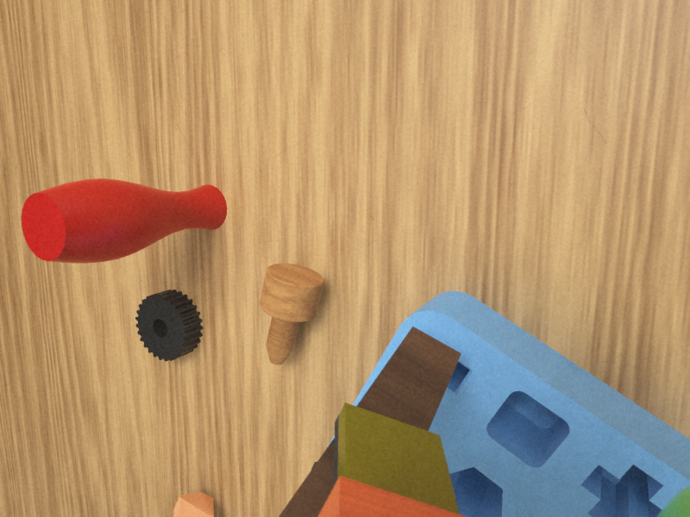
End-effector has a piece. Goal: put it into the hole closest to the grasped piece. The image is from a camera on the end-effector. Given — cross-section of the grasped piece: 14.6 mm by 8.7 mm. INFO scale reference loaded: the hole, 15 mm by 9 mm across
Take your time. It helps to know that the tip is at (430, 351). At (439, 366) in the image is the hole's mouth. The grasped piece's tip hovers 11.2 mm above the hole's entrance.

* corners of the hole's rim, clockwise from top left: (426, 340), (469, 370), (453, 393), (411, 363)
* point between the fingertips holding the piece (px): (371, 456)
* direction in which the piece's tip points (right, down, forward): [0.37, -0.25, 0.89]
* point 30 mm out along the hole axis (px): (403, 409)
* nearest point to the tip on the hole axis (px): (427, 380)
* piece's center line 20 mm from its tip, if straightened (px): (404, 377)
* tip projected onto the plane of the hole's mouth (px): (442, 339)
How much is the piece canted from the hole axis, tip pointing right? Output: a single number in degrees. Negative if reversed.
-5
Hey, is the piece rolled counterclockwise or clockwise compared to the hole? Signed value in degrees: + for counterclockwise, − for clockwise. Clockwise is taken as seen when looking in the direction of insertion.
4
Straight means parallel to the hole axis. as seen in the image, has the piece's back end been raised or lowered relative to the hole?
it's been lowered.
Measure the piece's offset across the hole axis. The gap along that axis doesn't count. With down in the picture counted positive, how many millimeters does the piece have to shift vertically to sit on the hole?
8.7 mm
